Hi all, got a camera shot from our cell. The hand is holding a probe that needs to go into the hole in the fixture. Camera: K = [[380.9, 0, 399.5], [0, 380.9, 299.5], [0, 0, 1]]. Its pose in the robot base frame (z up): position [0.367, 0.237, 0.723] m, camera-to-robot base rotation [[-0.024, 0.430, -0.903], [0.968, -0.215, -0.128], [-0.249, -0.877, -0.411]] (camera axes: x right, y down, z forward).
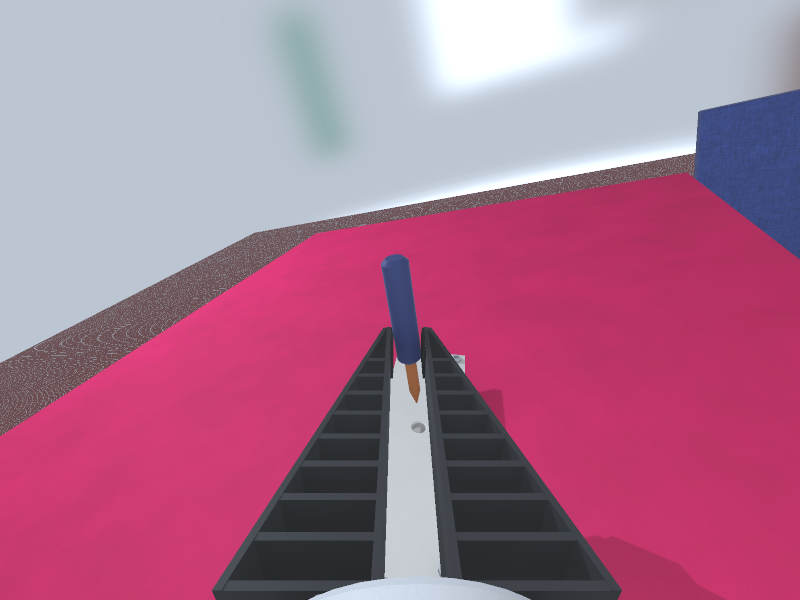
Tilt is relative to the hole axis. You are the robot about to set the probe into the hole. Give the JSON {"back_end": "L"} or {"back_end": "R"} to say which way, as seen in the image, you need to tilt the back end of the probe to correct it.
{"back_end": "R"}
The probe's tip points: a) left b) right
b
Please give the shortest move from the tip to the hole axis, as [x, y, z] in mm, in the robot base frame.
[2.2, 1.5, -0.5]
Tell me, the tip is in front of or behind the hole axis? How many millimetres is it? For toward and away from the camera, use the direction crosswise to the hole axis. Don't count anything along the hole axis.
behind, 2.1 mm
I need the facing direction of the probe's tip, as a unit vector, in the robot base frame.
[-0.05, -0.11, -0.99]
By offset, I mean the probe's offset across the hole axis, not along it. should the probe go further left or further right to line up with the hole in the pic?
further right
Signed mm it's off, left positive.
1.6 mm
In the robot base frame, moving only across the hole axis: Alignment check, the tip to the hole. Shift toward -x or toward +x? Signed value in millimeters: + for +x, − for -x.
2.2
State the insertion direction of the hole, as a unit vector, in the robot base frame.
[-0.03, -0.25, -0.97]
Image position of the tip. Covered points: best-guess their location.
[416, 402]
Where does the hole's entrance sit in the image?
[419, 426]
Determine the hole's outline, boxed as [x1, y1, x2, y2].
[412, 421, 426, 432]
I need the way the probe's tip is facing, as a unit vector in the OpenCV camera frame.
[0.14, 0.88, 0.46]
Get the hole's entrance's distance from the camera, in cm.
20.7 cm
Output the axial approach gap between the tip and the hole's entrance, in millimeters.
14.4 mm
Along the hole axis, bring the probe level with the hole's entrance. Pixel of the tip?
[416, 423]
